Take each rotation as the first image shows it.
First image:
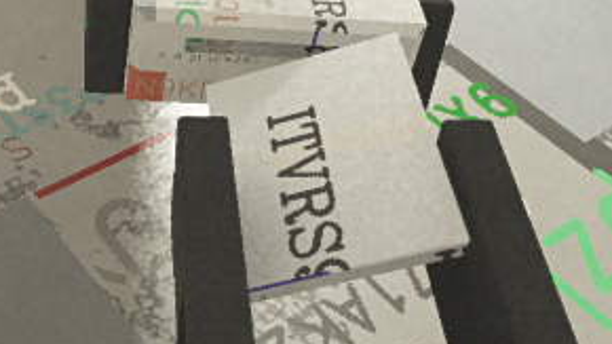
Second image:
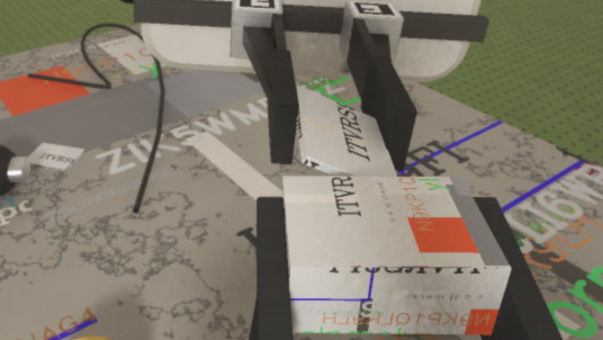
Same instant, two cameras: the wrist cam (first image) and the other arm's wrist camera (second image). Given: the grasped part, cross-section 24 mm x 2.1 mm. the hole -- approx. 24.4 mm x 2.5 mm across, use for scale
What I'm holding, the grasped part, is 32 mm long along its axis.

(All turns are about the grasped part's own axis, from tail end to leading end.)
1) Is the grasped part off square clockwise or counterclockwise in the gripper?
counterclockwise
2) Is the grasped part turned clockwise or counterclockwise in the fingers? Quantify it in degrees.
counterclockwise, 22°
